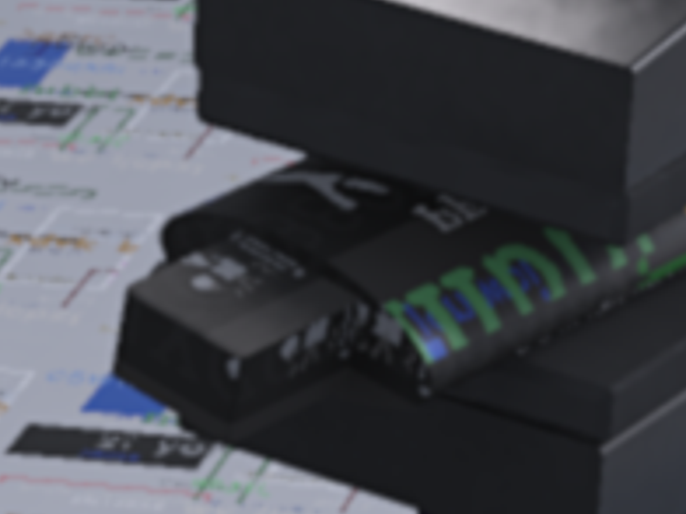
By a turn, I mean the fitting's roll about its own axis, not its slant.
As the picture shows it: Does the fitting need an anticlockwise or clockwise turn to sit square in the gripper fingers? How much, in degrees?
Anticlockwise, 9 deg
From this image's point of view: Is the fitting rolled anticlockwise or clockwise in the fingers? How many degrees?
Clockwise, 9 deg
